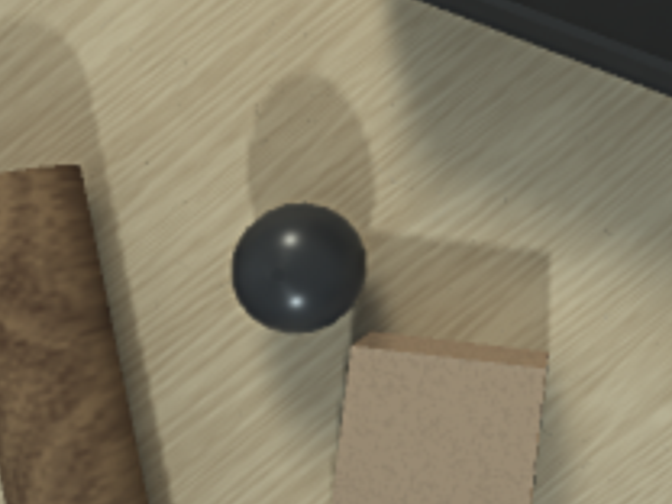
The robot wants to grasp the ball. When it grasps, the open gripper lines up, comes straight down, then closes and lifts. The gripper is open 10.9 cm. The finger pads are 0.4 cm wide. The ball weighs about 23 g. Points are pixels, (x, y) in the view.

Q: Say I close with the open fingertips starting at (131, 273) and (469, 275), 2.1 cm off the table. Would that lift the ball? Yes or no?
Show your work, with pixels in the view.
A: Way in: clear.
The fingers overlap it by 2.1 cm from their tips.
Width at the pads: 4.1 cm
Once gripped, the pads press on it head-on.
Weight: about 23 g
Center of mass: (300, 267), 0.2 cm horizontally from the middle of where it's gripped
The pads can hold that.
Answer: Yes
